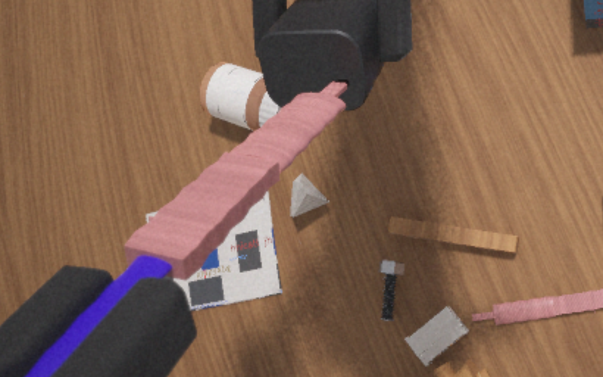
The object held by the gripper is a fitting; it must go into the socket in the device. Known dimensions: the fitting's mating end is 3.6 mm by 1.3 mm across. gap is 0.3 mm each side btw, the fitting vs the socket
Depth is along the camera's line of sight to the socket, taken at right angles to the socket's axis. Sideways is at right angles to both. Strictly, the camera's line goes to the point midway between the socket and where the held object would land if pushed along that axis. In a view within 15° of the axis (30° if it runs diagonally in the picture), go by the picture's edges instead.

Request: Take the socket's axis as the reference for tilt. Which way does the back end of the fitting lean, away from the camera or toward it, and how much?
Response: Toward the camera, 10 degrees.

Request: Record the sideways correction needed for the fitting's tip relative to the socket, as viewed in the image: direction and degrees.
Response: Left, 8°

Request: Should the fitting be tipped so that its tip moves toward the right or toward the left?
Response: Its tip should move toward the left.

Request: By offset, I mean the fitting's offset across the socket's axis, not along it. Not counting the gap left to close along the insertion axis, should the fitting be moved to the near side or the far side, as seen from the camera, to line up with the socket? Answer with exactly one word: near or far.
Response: far

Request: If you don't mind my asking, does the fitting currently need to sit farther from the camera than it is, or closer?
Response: farther

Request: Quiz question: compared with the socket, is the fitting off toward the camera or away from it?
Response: Toward it
